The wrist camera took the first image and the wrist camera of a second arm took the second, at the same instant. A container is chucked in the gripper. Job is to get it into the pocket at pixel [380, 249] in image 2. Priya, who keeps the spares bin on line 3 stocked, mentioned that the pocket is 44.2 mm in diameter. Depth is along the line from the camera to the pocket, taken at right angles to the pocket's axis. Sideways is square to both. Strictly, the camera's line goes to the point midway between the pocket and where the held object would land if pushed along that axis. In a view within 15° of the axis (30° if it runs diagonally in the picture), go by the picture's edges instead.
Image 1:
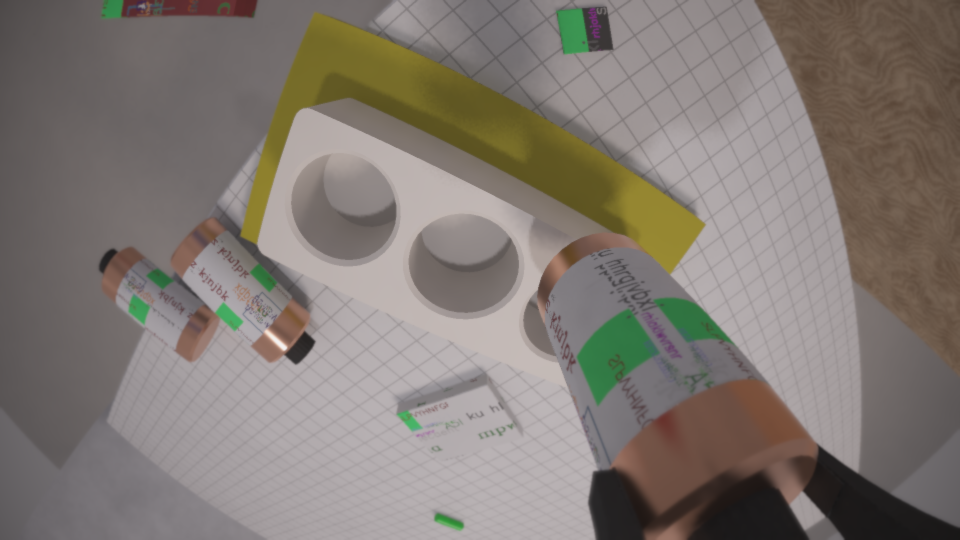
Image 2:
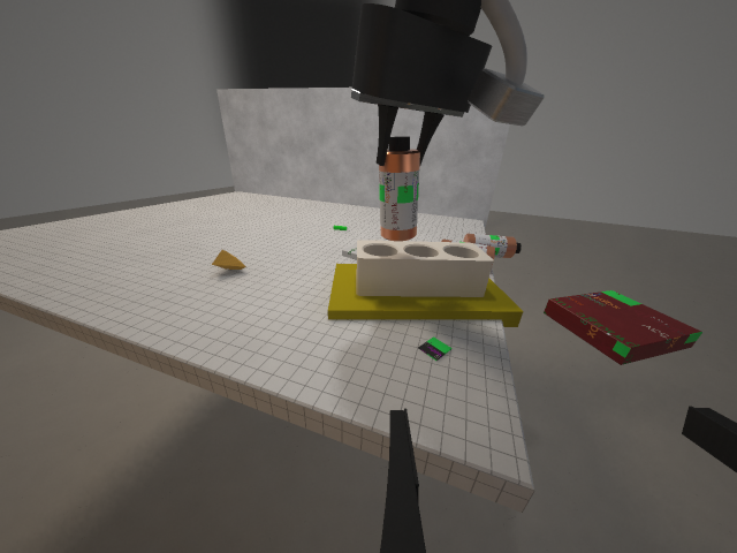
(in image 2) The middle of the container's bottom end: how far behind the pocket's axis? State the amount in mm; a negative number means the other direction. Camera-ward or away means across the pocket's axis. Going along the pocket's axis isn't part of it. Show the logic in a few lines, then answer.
Image 2: leading end at [398, 235], pocket at [380, 249]
Image 1: leading end at [595, 287], pocket at [574, 320]
Let g be the gap along the axis, d the offset away from image 2's camera, and s the offset to the right in image 2
s ≈ 20.1 mm
In image 2 it looks 17.0 mm out along the axis: 0.94 g + 0.35 d - 0.01 s = 17.0
In image 1 it looks 10.2 mm across the axis (right is positive): -0.84 d - 0.54 s = 10.2
Solving: g = 27.6 mm, d = -25.1 mm
Answer: -25.1

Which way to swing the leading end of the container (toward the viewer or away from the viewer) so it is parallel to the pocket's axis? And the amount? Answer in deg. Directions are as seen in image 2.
toward, 3°

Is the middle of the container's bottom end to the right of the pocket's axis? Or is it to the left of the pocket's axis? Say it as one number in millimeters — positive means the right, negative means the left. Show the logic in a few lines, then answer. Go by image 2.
Leading end at [398, 235], pocket at [380, 249]
Gap along the axis ≈ 27.8 mm
Pushed straight in, it lands at [396, 257]
Its miss has a component of 16.2 px to the right
Scale that way ≈ 0.81 px/mm
Offset = 16.2 / 0.81 = 20.0 mm
Answer: 20.0

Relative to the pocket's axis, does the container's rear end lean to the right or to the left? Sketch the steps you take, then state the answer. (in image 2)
Leading end at [398, 235]
50 mm back along its center line: [398, 190]
If it were straight, that would be at [402, 189]
The difference has a component of 3.7 px to the left
At about 0.95 px/mm, that's 3.7 / 0.95 = 3.9 mm
Its rear end leans asin(3.9 / 50) = 4° that way, so its leading end points to the right
Answer: left

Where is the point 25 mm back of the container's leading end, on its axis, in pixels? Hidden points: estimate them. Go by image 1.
[623, 330]

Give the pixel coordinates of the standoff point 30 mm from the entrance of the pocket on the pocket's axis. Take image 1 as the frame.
[588, 365]

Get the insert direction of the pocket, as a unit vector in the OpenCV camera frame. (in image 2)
[-0.05, 0.90, 0.43]

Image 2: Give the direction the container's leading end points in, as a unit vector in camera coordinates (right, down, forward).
[0.03, 0.88, 0.48]

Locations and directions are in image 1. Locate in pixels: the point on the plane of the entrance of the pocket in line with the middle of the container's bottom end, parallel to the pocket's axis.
[578, 252]

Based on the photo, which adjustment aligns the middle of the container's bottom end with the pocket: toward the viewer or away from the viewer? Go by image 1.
away
